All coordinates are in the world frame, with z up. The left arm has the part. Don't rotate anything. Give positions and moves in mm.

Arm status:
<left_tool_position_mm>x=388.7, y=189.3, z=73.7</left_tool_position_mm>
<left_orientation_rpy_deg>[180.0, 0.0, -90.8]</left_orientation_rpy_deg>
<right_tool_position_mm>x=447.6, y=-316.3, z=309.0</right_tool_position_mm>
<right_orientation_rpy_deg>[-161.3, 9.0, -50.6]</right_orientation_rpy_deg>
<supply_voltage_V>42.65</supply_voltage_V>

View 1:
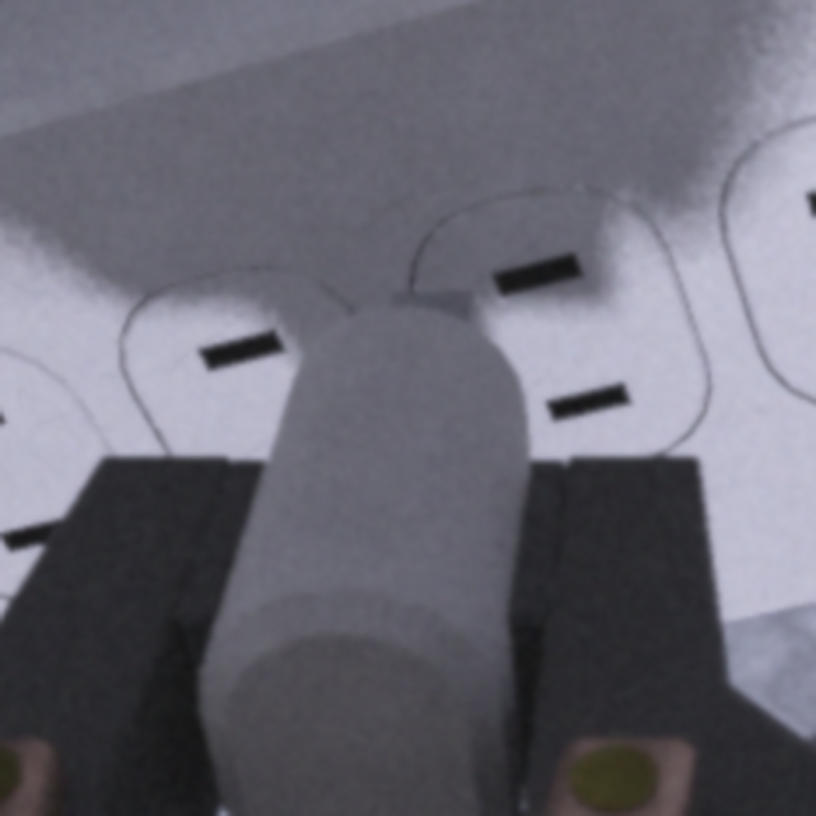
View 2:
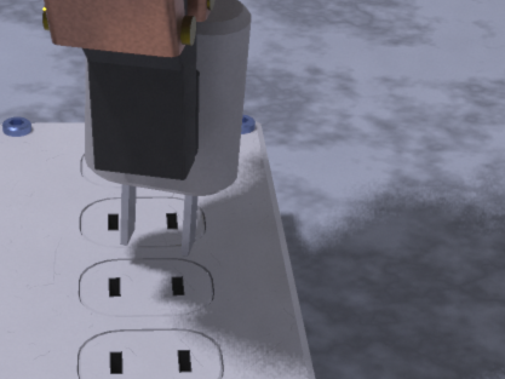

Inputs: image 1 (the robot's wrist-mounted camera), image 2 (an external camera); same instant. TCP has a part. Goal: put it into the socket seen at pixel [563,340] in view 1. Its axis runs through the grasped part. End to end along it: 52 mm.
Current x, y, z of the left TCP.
x=388.7, y=189.3, z=73.7
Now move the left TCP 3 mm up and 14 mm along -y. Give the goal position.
x=388.7, y=175.3, z=76.7
